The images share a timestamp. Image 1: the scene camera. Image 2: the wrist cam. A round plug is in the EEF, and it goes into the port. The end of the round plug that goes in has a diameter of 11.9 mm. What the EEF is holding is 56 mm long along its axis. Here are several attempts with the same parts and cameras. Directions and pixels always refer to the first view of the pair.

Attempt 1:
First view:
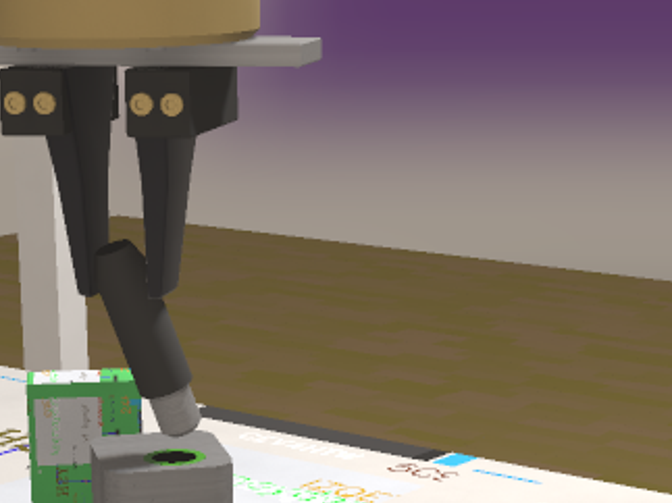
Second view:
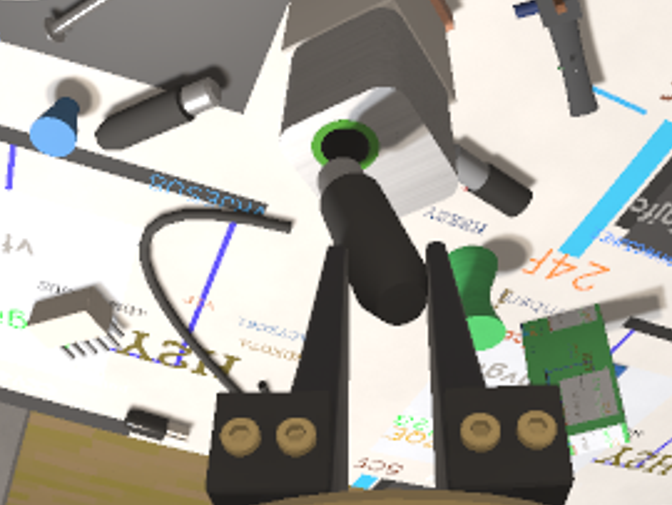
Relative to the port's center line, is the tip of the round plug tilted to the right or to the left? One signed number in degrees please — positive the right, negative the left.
18
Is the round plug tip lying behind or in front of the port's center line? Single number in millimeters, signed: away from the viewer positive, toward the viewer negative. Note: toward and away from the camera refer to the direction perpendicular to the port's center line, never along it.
3.0
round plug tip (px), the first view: (183, 430)
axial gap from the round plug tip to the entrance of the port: 6.9 mm

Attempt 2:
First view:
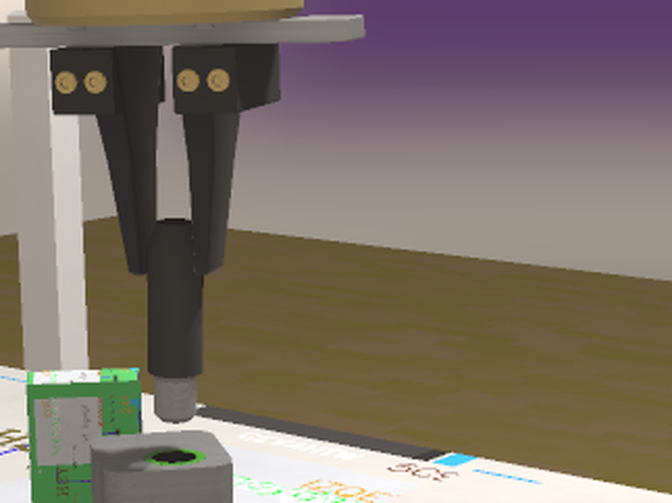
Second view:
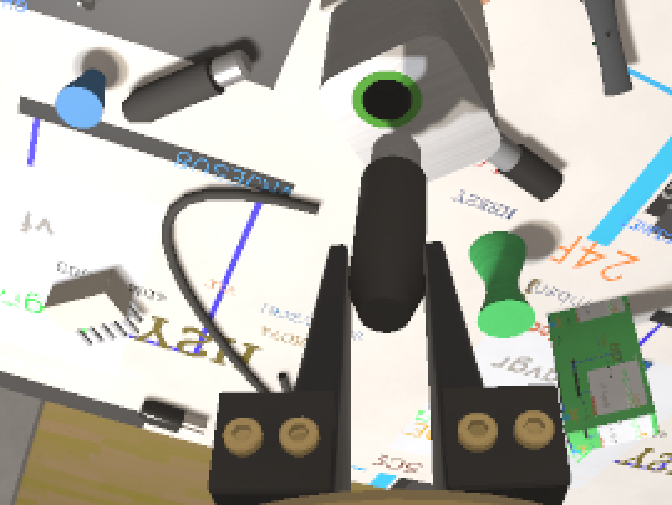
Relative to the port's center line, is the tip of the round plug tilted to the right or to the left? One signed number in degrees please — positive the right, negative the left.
-1
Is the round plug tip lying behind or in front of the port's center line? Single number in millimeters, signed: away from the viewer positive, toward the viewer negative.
8.8
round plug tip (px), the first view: (175, 419)
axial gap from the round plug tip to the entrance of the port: 8.6 mm

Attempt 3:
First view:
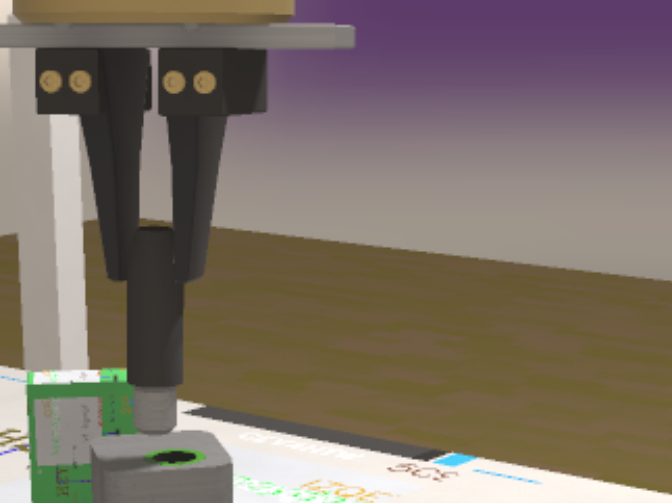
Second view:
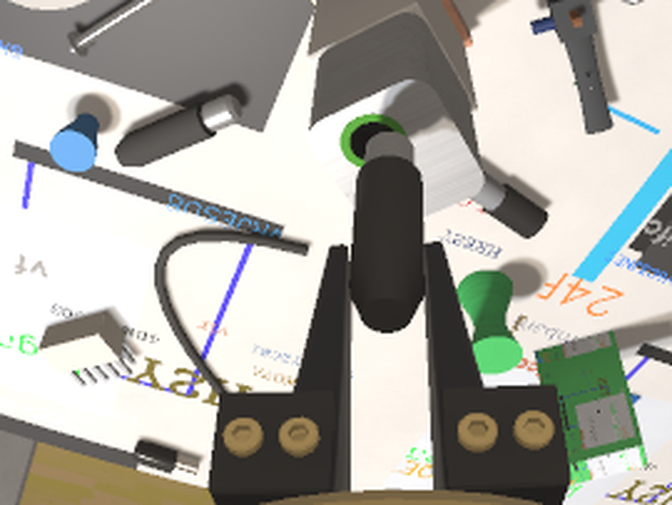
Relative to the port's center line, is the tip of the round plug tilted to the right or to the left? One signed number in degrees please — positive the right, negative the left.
-2
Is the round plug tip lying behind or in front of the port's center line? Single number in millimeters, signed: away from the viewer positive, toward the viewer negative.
-2.2
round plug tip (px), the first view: (155, 431)
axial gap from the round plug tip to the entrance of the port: 8.0 mm

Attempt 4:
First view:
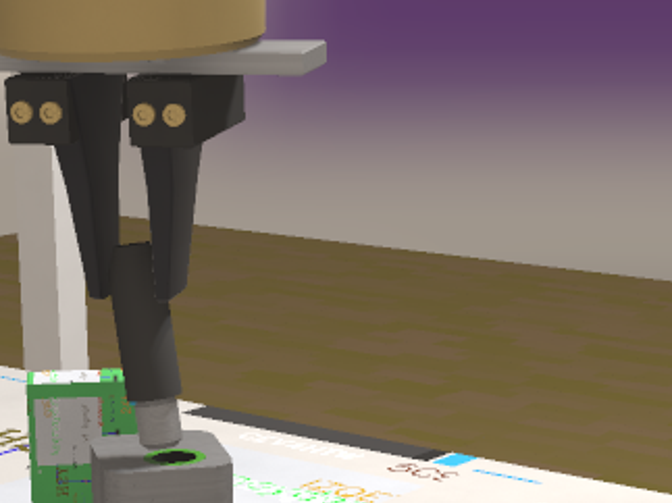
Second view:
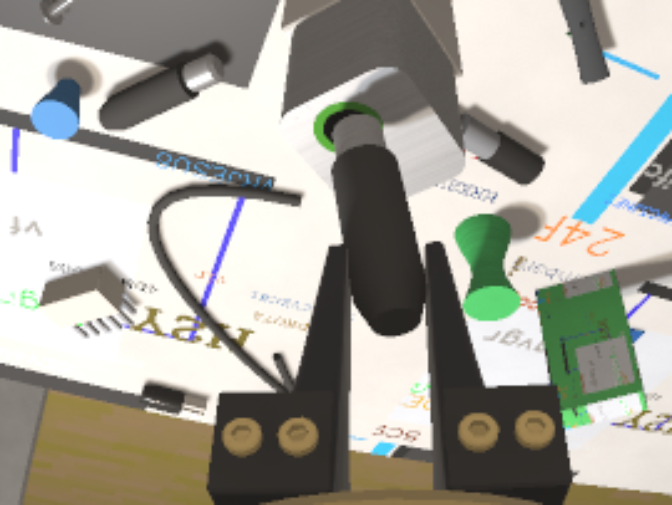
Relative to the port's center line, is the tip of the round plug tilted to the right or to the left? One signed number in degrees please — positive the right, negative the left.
7
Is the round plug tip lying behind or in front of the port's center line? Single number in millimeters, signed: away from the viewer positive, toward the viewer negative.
-2.5
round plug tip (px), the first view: (162, 446)
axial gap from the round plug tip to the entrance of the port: 3.8 mm
